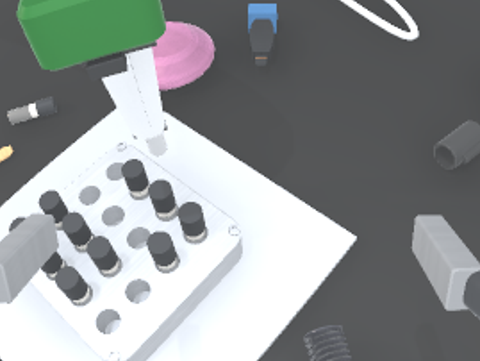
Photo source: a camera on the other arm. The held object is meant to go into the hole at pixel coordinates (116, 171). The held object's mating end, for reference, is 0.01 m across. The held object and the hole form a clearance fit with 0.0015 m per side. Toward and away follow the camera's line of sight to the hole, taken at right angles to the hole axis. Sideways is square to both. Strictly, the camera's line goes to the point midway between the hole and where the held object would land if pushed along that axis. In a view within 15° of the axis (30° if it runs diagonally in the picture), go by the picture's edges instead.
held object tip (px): [158, 149]
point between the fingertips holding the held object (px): [149, 124]
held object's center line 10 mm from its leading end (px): [154, 138]
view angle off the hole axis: 40 deg
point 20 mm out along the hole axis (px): [107, 149]
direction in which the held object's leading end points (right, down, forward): [0.00, 0.53, 0.85]
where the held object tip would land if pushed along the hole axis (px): [162, 161]
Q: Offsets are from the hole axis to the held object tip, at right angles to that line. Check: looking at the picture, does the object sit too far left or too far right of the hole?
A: Too far right
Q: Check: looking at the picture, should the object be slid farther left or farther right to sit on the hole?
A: Farther left
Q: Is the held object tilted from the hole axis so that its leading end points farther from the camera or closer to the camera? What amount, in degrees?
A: Hard to tell from this view: probably between 18 deg closer and 12 deg farther. I'd look again from closer, or from another side.
